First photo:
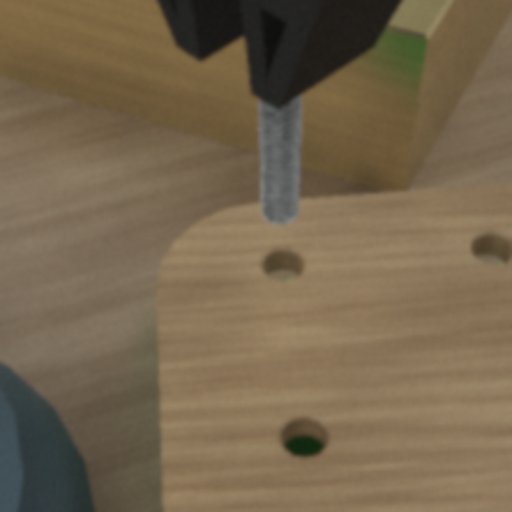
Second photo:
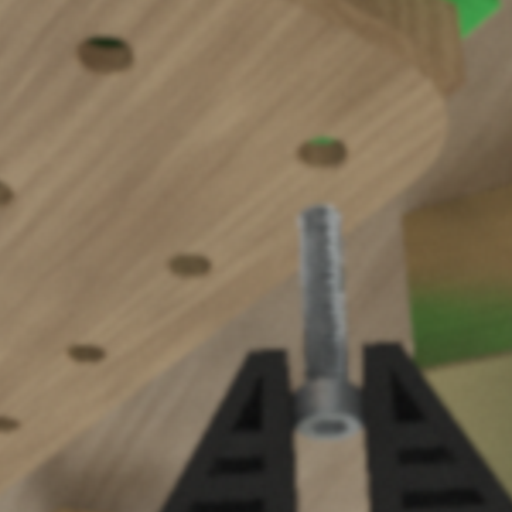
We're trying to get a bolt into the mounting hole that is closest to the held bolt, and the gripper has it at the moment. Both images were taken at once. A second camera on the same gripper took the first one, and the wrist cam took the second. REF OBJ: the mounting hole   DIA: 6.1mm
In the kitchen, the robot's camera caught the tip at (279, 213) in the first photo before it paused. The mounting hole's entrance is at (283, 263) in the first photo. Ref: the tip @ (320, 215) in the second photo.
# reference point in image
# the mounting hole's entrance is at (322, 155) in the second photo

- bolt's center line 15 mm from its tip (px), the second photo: (324, 325)
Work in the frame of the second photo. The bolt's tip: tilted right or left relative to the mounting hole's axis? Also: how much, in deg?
0.4° right
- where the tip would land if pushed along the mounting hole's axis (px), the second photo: (316, 148)
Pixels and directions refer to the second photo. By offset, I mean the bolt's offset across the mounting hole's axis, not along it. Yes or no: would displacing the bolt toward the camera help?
No
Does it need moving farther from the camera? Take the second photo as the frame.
Yes.
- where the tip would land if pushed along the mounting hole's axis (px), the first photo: (280, 270)
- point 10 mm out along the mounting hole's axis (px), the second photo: (326, 222)
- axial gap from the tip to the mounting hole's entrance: 9.8 mm
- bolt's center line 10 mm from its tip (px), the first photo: (280, 144)
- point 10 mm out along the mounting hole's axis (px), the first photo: (283, 203)
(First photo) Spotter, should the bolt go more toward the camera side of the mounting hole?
No
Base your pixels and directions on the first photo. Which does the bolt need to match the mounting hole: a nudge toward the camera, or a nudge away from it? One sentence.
It needs a nudge away from the camera.
